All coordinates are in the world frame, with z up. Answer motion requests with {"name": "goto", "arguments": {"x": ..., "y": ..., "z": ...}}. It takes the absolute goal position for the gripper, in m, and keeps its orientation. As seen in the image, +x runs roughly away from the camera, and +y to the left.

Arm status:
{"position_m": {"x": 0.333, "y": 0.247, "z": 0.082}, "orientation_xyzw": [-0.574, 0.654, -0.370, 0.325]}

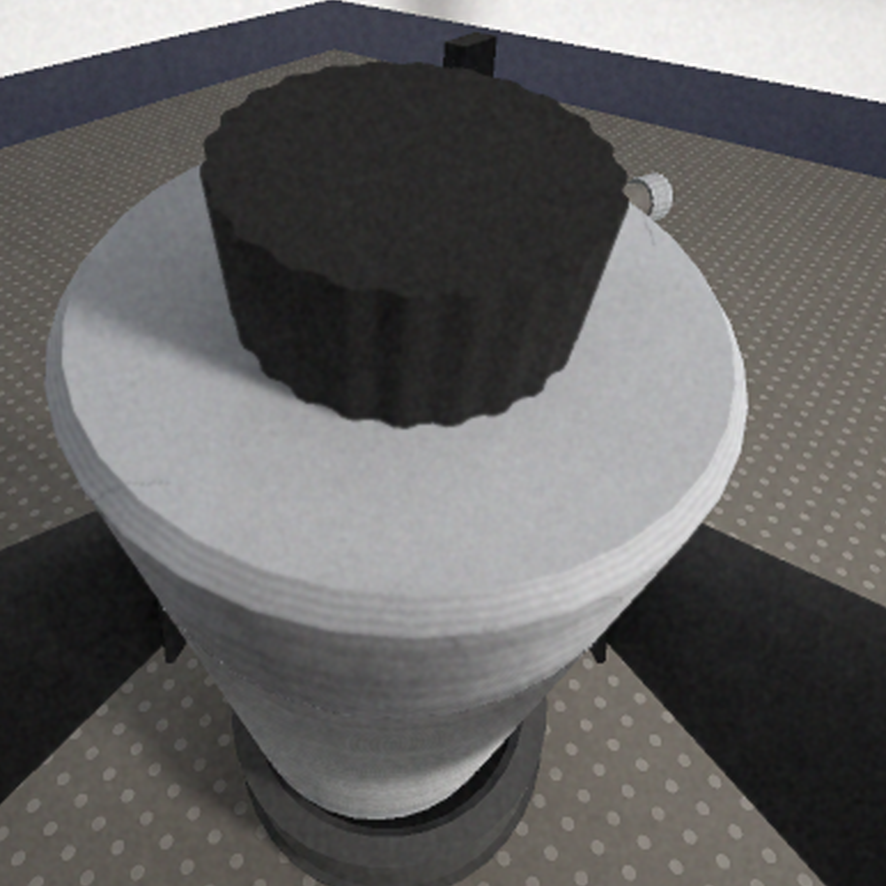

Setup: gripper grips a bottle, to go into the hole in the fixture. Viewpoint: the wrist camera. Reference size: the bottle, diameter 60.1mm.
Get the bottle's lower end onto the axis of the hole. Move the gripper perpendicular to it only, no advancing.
{"name": "goto", "arguments": {"x": 0.332, "y": 0.244, "z": 0.082}}
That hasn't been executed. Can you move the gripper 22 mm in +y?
{"name": "goto", "arguments": {"x": 0.333, "y": 0.269, "z": 0.082}}
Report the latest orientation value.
[-0.574, 0.654, -0.370, 0.325]
